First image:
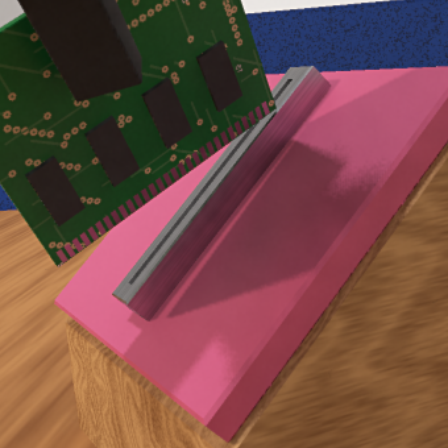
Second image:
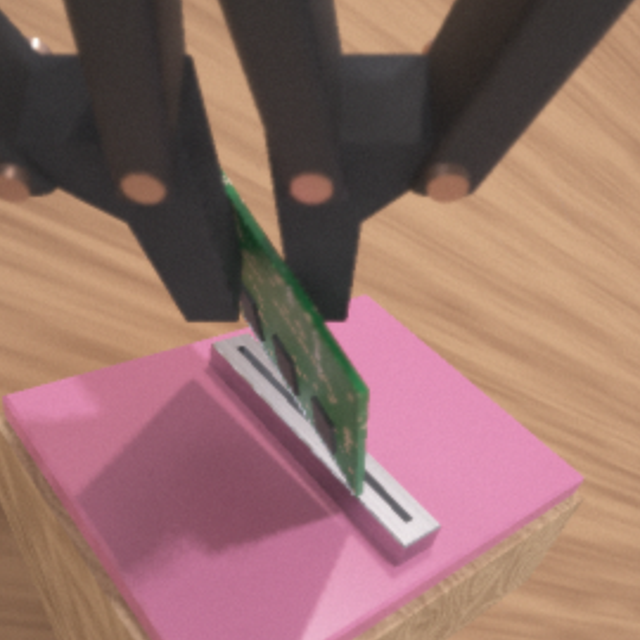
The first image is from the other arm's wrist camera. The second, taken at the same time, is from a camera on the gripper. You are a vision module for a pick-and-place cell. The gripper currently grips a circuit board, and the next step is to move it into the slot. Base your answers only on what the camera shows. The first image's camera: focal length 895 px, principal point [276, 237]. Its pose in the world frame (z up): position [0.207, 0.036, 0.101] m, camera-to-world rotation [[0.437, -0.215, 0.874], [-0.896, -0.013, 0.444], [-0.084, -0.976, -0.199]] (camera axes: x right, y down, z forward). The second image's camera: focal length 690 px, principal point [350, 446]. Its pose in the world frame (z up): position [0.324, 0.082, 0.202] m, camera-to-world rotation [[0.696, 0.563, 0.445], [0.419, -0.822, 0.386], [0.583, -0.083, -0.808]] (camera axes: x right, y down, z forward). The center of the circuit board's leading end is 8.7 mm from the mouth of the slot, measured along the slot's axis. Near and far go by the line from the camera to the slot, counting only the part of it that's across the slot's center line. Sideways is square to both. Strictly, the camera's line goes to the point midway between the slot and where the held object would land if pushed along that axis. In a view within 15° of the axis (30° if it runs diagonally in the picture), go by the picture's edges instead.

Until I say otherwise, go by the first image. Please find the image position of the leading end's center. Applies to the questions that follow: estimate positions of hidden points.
[170, 183]
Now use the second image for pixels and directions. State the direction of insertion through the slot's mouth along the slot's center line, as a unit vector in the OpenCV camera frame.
[-0.22, 0.70, 0.68]
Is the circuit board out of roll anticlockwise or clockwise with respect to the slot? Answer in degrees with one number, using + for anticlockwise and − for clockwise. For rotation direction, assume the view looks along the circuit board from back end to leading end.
-6
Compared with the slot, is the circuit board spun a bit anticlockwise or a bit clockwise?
clockwise
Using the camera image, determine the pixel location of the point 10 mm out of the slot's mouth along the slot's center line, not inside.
[325, 391]
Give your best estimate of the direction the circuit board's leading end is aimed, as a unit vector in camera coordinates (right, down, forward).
[0.00, 0.33, 0.94]
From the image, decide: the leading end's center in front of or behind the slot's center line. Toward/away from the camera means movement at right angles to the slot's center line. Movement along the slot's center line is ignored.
behind
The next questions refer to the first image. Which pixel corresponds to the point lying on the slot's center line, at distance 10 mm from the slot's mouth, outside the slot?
[182, 150]
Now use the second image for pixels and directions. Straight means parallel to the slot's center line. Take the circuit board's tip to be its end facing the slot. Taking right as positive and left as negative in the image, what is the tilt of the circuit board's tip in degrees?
9°
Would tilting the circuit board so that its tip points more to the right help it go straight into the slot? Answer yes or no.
no
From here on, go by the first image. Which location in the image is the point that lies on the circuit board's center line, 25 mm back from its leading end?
[128, 98]
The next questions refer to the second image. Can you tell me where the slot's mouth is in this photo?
[317, 426]
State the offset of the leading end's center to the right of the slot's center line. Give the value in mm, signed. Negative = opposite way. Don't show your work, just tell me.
-8.9
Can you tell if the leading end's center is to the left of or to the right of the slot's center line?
left
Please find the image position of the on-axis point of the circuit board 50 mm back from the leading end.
[255, 233]
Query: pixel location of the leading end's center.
[285, 378]
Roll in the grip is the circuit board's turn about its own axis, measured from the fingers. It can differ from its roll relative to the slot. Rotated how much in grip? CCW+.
+31°
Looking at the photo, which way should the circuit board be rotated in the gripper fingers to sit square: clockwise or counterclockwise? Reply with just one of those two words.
clockwise
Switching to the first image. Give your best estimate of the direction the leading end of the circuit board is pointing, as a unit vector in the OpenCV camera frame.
[0.25, 0.64, 0.73]
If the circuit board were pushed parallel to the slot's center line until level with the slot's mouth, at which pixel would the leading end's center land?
[197, 208]
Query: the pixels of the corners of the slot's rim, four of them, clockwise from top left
[287, 79], [292, 79], [132, 283], [129, 281]
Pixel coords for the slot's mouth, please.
[212, 178]
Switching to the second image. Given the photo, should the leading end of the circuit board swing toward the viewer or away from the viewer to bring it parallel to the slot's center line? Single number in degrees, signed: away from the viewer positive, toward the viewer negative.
-28
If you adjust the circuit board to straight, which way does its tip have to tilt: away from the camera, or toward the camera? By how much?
Toward the camera, 28 degrees
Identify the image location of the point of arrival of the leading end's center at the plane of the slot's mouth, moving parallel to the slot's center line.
[279, 408]
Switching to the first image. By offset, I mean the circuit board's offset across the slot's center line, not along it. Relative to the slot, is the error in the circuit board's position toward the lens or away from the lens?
Toward the lens
